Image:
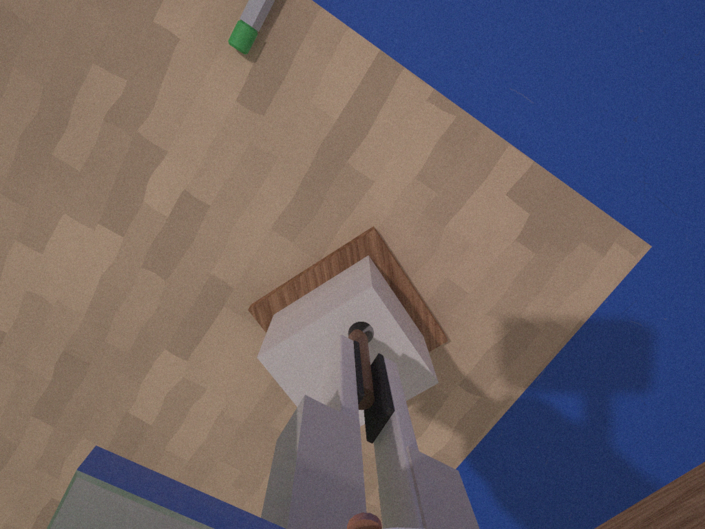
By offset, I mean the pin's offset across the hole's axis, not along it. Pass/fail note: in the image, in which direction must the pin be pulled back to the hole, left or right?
Right
